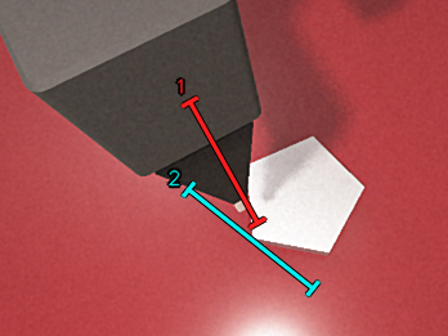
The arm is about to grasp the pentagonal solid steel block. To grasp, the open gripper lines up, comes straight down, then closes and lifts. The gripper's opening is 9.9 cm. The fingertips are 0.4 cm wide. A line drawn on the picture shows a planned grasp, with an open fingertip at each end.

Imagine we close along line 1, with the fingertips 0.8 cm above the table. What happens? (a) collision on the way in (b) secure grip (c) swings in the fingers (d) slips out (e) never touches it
a
